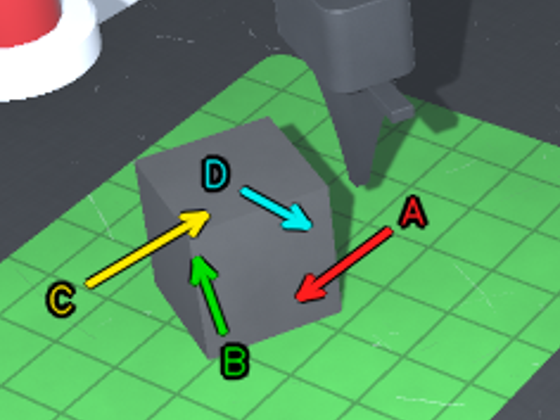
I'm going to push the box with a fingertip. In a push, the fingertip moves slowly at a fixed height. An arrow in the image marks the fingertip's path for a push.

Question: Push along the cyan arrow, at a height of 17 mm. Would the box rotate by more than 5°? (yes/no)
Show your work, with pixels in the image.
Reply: The push goes from (244, 191) to (306, 225).
In the image, it goes mostly right.
The center of mass is at (238, 236). Projected to the push's height, it's at (243, 268).
The push's line passes above the center of mass.
Pushing right, above the center of mass, turns it clockwise.
Answer: yes
